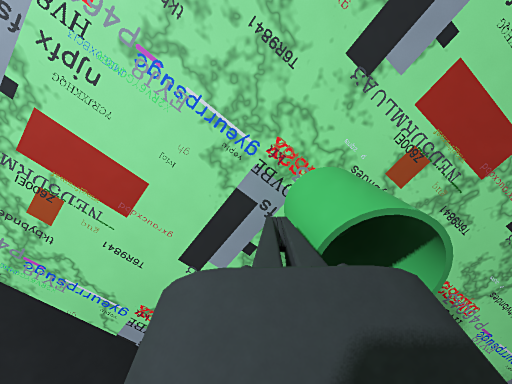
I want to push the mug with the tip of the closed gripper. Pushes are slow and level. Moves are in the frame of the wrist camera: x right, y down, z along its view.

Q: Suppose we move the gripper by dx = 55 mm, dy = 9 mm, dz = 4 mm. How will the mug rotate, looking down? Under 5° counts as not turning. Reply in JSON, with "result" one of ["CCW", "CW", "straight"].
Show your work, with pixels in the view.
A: The push goes from [276, 219] to [359, 232].
In the view, it goes mostly right.
The center of mass is at [340, 233]. Projected to the push's height, it's at [352, 248].
The push's line passes above the center of mass.
Pushing right, above the center of mass, turns it clockwise.
Answer: {"result": "CW"}
